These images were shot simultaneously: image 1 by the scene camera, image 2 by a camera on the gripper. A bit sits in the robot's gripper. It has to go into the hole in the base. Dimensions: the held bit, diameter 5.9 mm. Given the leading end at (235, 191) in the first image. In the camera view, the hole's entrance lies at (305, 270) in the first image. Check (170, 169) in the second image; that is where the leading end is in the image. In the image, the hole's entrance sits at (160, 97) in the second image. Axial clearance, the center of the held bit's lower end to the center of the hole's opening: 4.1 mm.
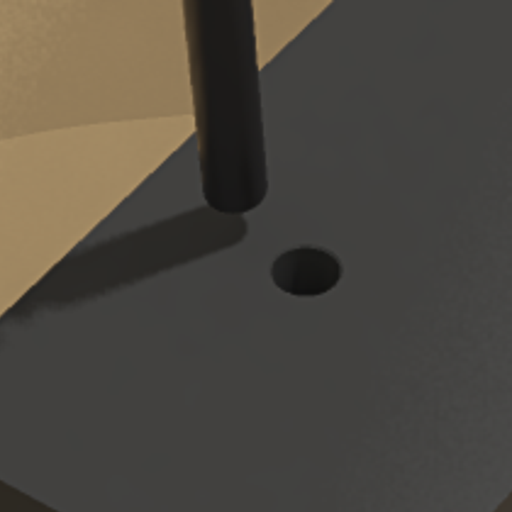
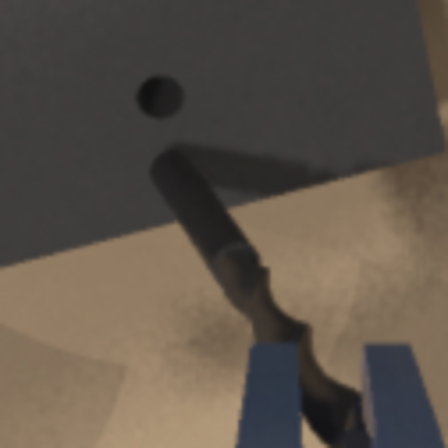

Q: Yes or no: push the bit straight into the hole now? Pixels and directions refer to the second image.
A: No. Swing the bit's rear end 10.5 degrees to the left and 4.9 degrees further from the camera, pivoting on its leading end. Shift the bit 8.7 mm nearer to the camera. Then slide it straight in.

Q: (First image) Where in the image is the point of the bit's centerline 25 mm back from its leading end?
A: (218, 15)

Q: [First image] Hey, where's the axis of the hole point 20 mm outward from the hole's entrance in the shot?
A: (311, 101)

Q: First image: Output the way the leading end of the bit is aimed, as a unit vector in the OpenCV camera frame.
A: [0.13, 0.47, 0.87]

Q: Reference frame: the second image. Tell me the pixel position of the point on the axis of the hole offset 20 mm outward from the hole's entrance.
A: (169, 163)

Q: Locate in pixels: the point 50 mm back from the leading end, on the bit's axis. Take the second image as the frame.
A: (279, 329)

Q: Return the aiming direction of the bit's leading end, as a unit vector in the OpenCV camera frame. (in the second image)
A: [-0.27, -0.33, 0.91]

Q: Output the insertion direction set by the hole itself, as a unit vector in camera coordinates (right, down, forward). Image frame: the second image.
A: [-0.10, -0.43, 0.90]

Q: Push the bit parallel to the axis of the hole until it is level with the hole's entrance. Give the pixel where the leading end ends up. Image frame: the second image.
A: (168, 155)

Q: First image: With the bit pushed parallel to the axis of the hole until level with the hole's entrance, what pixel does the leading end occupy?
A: (235, 224)

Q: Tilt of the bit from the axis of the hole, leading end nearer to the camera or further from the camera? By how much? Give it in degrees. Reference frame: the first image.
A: Further, 11.0 degrees

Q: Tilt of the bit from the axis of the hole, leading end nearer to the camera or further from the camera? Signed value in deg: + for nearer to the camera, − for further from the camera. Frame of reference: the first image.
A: -11.0
